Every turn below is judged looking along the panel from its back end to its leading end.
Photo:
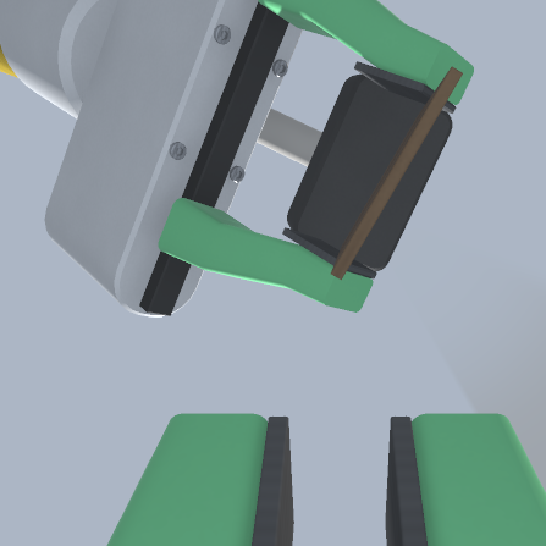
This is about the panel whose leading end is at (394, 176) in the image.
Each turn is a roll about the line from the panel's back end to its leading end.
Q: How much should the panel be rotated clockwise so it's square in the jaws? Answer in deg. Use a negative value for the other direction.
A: 6
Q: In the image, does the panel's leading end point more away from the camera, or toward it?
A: toward
